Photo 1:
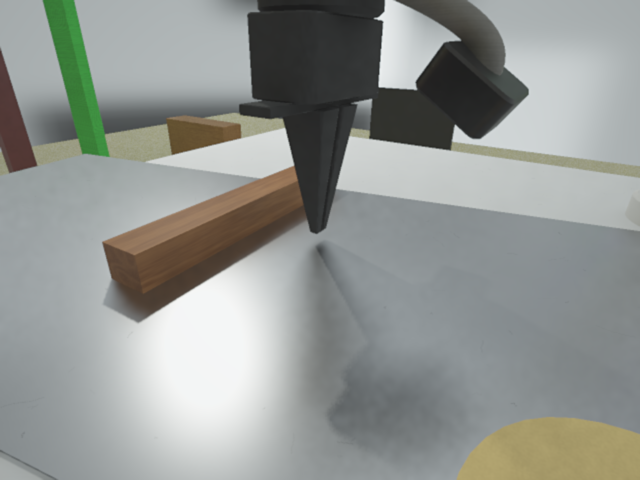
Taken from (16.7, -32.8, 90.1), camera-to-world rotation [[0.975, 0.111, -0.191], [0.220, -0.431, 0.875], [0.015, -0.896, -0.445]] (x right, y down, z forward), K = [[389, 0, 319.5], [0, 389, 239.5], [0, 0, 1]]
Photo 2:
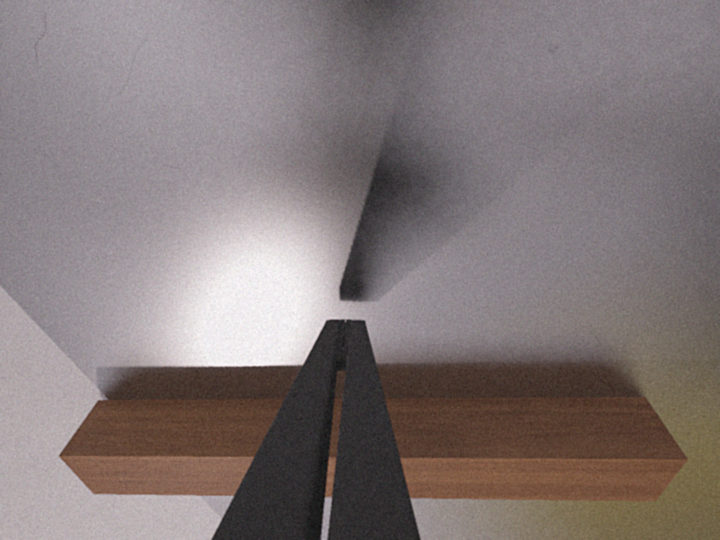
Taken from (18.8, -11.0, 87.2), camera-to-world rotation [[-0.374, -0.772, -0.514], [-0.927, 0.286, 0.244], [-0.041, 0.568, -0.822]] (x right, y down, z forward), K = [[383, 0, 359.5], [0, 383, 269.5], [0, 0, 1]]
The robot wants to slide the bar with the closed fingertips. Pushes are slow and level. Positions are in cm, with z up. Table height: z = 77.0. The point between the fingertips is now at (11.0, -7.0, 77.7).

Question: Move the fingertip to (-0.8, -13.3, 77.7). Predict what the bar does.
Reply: It slides, and turns clockwise by about 20° (seen from above).

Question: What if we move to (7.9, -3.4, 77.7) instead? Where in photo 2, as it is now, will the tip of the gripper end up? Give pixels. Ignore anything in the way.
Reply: (295, 399)

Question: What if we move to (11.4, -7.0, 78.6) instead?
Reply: (338, 332)
